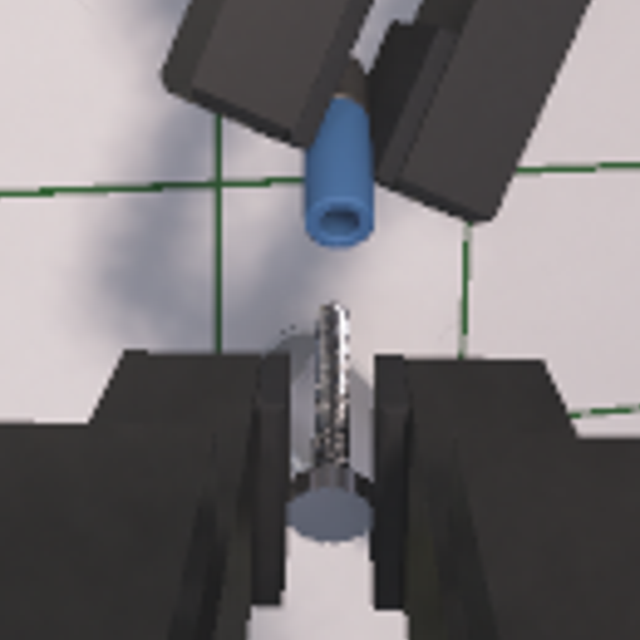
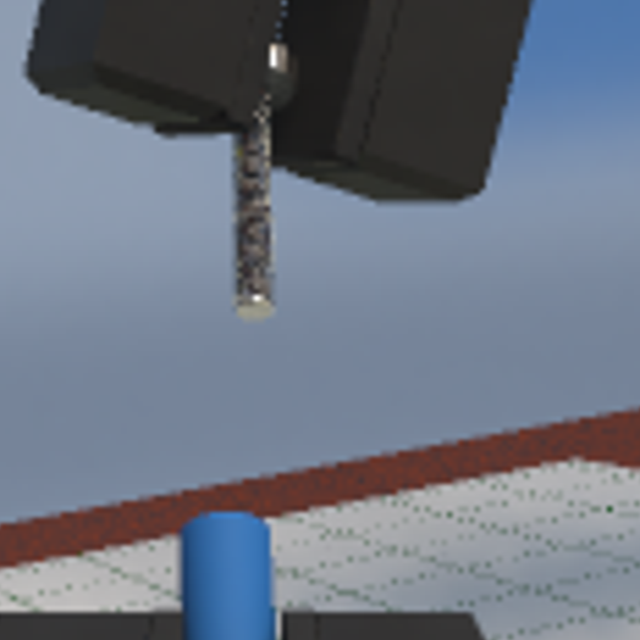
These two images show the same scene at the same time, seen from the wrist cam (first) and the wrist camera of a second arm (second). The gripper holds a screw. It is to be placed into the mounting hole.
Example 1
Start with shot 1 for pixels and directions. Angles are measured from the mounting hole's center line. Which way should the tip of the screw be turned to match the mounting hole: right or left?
Left
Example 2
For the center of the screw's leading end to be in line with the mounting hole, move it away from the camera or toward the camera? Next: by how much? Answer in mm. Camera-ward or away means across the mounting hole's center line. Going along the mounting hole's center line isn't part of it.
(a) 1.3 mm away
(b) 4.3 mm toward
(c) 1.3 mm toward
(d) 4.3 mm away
d
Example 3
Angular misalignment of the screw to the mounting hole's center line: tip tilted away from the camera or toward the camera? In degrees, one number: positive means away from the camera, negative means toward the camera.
0
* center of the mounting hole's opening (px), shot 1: [339, 225]
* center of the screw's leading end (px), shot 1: [333, 314]
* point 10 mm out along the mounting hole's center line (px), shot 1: [342, 298]
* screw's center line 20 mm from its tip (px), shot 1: [330, 489]
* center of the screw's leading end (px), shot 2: [254, 311]
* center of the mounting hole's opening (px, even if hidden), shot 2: [224, 528]
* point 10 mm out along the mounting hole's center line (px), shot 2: [218, 408]
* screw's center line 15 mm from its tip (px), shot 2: [251, 146]
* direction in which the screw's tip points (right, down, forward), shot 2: [0.01, 0.93, -0.38]
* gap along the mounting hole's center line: 16.4 mm
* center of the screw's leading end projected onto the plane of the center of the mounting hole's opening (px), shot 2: [264, 508]
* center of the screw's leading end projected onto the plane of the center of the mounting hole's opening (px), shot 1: [329, 191]
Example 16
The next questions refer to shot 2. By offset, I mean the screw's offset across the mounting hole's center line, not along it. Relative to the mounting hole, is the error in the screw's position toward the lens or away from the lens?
Toward the lens
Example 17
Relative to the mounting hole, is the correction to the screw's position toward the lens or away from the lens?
Away from the lens
